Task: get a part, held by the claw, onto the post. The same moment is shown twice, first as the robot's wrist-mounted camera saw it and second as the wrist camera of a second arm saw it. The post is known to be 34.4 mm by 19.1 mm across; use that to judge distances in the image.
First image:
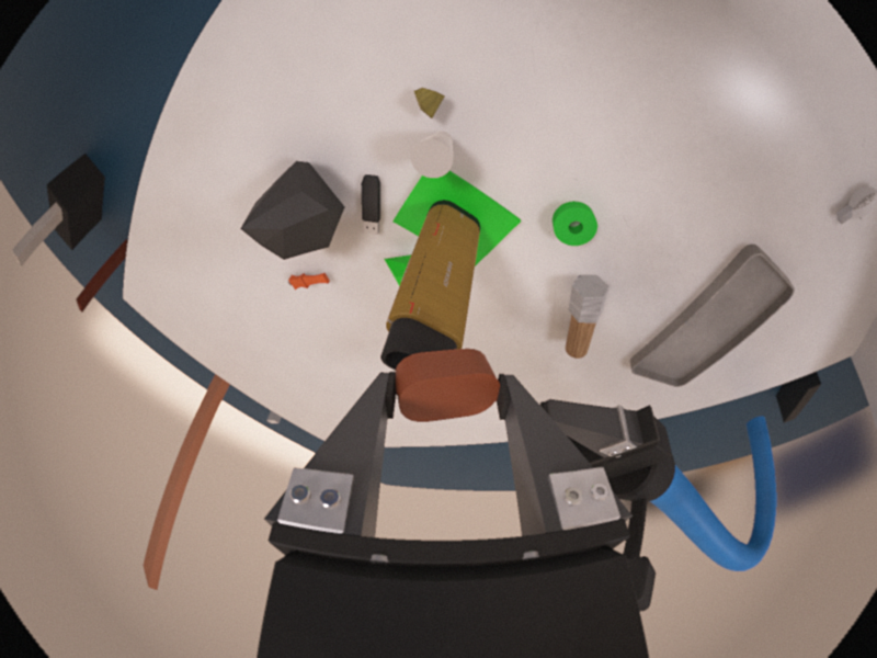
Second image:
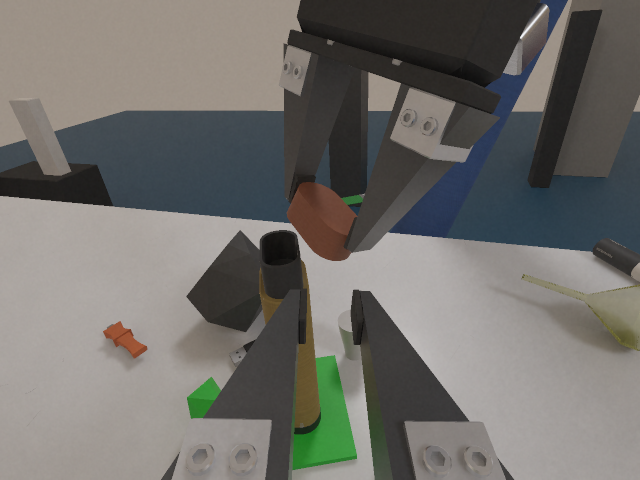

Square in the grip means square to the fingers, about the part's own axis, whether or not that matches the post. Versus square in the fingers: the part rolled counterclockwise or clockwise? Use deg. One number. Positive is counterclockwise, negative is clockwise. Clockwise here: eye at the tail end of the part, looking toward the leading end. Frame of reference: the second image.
0

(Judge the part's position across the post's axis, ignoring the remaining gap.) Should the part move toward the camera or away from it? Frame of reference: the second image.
away

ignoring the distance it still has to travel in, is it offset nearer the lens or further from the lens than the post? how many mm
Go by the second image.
nearer the lens, 3 mm

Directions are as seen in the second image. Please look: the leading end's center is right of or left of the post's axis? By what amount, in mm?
Right, 19 mm

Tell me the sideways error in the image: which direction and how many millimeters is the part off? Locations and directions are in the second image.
Right, 19 mm

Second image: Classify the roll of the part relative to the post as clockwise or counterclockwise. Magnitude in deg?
Counterclockwise, 29°

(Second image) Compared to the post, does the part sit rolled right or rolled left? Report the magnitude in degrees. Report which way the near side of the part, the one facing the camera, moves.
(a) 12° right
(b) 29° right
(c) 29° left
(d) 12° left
b

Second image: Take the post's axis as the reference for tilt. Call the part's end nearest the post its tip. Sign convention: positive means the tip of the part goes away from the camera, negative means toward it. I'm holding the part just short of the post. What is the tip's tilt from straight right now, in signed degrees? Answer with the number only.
9

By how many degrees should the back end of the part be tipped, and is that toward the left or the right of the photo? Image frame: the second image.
27°, toward the left.

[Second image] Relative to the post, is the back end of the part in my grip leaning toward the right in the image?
Yes
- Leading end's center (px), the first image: x=442, y=372
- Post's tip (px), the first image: x=416, y=368
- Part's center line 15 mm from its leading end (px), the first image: x=450, y=399
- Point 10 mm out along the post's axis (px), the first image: x=411, y=387
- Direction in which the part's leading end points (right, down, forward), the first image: [-0.20, -0.54, 0.82]
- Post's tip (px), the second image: x=279, y=247
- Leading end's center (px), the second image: x=317, y=232
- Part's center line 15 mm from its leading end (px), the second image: x=331, y=207
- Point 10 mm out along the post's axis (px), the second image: x=276, y=229
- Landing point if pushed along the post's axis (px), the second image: x=318, y=247
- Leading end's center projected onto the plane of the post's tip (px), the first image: x=445, y=356

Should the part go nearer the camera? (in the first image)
No

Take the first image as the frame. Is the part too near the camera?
Yes
